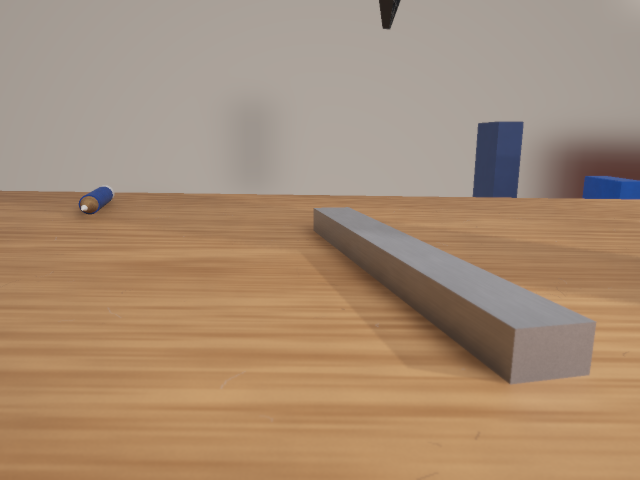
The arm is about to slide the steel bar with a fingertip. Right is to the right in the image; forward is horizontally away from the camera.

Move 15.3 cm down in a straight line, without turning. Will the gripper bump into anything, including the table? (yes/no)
no
